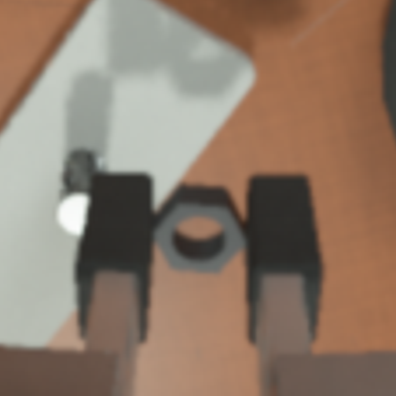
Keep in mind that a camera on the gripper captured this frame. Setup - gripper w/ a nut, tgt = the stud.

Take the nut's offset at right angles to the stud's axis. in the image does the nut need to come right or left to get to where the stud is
left
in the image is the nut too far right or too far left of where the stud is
too far right
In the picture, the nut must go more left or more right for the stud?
More left
